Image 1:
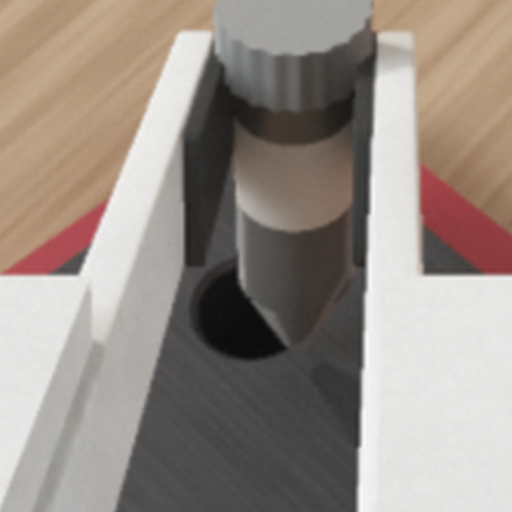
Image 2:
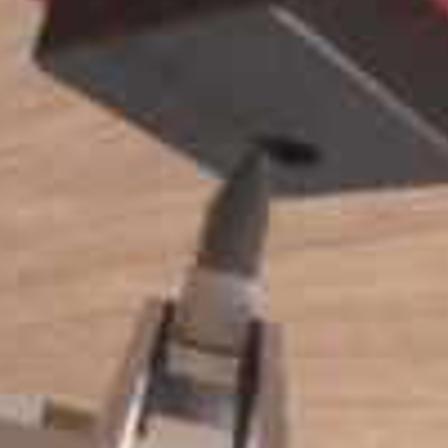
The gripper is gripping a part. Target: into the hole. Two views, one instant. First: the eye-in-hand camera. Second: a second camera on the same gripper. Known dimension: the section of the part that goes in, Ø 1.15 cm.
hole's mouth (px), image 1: (254, 305)
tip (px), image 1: (297, 338)
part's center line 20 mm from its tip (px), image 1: (295, 202)
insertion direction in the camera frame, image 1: [0.00, 0.77, 0.63]
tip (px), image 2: (255, 148)
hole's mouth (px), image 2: (283, 153)
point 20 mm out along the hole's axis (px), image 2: (260, 265)
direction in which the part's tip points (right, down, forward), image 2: [0.22, -0.94, 0.26]
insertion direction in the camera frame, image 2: [0.19, -0.92, 0.34]
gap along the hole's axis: 3 mm
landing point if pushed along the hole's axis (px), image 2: (258, 134)
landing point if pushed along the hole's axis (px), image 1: (298, 353)
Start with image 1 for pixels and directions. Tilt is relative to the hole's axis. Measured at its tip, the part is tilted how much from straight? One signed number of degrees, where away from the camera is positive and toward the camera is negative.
-4.8°
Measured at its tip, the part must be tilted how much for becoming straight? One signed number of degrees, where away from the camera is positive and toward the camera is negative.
+4.8°
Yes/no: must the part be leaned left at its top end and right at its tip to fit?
yes
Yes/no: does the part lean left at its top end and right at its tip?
no
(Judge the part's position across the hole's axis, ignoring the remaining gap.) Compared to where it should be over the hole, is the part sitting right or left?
right
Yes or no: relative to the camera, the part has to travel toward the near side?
No
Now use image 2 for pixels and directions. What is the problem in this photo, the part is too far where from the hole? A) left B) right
A
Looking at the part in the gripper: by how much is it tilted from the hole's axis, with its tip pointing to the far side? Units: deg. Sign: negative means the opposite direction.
-4.9
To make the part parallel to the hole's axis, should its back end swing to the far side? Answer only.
no
